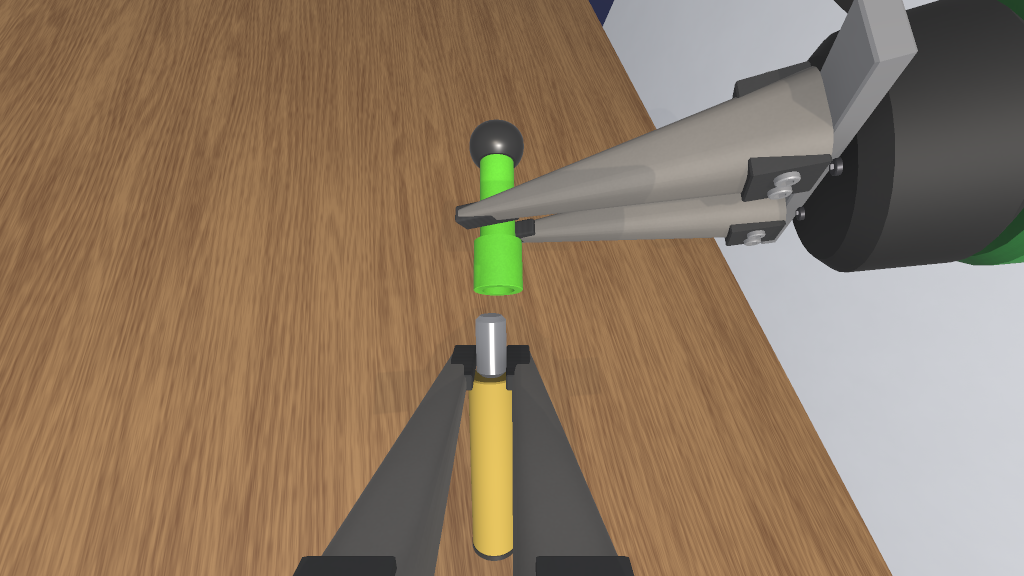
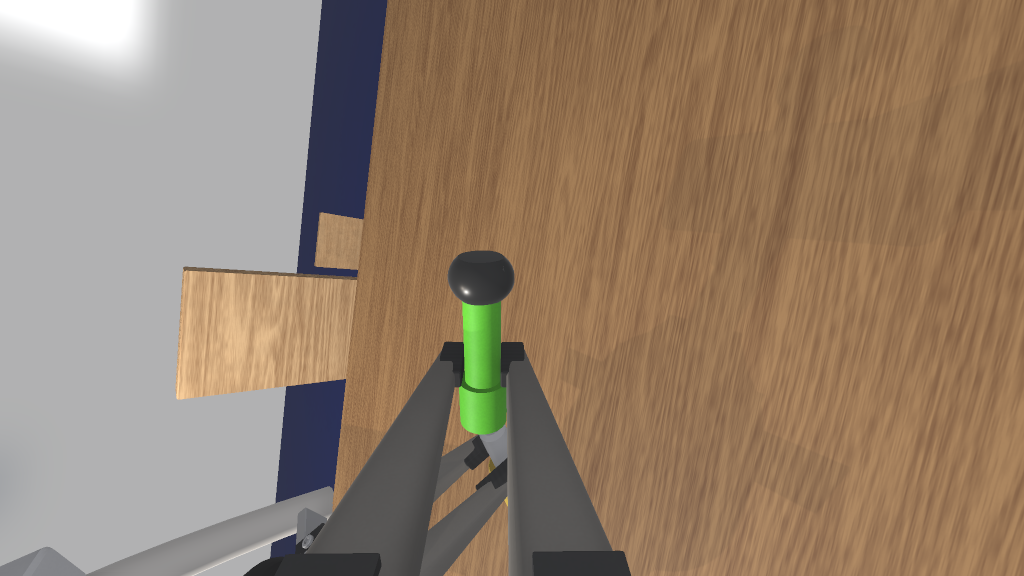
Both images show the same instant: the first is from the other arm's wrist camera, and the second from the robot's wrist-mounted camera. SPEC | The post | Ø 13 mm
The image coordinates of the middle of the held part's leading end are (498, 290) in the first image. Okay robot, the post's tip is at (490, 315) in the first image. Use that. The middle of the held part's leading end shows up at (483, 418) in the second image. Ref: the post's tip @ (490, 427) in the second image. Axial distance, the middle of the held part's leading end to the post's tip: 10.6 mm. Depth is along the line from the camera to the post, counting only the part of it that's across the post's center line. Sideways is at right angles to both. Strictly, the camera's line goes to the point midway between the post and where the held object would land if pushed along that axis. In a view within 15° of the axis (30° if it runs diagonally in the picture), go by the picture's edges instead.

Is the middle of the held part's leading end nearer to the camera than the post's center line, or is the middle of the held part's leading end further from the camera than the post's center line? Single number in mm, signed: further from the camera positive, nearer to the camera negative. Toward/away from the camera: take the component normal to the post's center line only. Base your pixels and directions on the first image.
-1.5
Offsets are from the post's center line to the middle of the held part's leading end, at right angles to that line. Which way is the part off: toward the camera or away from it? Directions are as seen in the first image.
Toward the camera, 1.5 mm.
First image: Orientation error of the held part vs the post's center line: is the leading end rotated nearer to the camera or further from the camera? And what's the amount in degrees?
20° nearer
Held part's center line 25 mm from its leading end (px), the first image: (497, 233)
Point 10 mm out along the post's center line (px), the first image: (490, 291)
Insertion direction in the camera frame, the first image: [0.01, 0.99, 0.13]
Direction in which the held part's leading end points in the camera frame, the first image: [0.02, 0.98, -0.22]
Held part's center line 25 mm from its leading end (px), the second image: (482, 370)
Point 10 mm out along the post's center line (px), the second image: (483, 412)
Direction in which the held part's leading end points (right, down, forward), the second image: [-0.01, 0.93, 0.36]
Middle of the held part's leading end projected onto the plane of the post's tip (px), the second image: (491, 433)
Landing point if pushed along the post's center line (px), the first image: (498, 315)
